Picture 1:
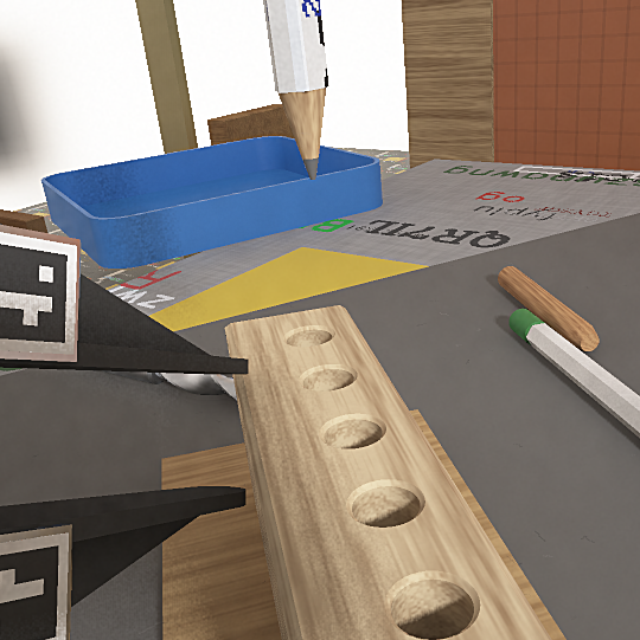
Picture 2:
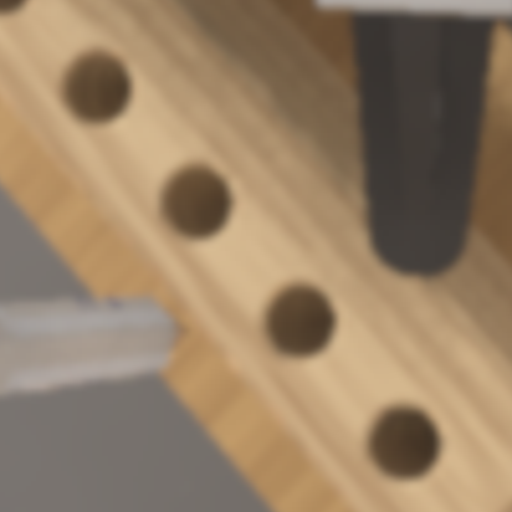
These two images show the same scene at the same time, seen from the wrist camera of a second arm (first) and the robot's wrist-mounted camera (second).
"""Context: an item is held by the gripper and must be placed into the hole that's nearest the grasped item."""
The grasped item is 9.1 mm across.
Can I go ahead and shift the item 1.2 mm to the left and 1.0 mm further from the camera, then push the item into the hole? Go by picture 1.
Yes. It's already straight, so go ahead.
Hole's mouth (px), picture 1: (328, 377)
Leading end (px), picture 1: (313, 179)
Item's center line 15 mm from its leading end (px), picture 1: (301, 83)
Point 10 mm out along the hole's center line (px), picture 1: (322, 328)
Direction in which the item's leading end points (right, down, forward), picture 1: [0.10, 0.90, 0.42]
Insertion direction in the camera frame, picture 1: [0.08, 0.90, 0.43]
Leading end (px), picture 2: (184, 331)
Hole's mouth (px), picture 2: (299, 322)
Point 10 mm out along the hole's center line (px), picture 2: (274, 324)
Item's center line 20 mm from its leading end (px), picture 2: (119, 338)
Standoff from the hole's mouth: 37.1 mm
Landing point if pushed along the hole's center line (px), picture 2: (288, 321)
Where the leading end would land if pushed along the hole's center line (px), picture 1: (334, 378)

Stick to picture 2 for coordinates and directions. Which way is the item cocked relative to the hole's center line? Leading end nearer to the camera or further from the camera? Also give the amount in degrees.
Further, 1°

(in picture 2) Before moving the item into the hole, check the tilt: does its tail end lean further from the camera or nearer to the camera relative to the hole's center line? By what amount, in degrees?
Nearer, 1°
